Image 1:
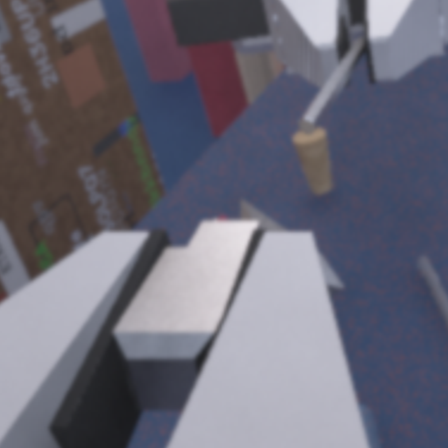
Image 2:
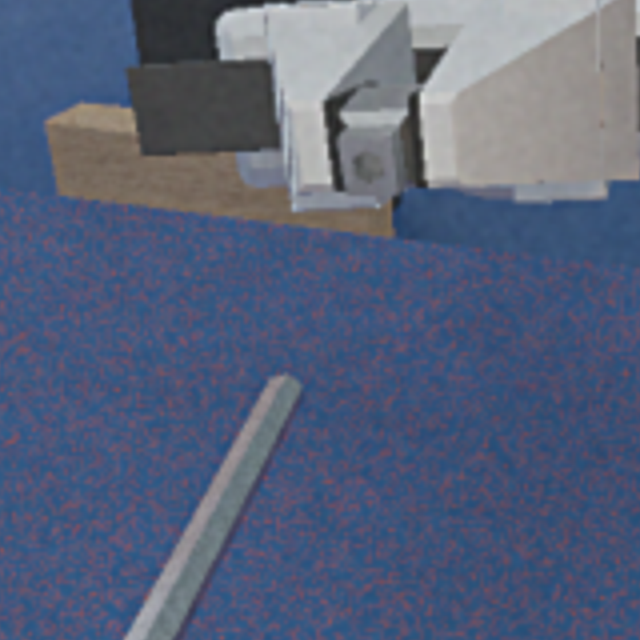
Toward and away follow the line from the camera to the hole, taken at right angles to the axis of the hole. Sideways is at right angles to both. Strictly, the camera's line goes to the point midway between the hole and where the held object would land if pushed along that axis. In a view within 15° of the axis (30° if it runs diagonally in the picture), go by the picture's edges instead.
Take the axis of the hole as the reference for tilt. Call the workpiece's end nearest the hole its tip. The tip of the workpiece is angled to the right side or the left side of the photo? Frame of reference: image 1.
It is angled to the left side.
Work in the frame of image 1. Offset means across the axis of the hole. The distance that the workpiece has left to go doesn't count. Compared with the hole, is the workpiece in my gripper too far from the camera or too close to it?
It's too far from the camera.
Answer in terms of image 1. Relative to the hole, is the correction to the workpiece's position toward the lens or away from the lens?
Toward the lens
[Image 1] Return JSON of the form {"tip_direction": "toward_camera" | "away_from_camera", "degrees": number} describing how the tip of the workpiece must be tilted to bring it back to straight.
{"tip_direction": "away_from_camera", "degrees": 3.3}
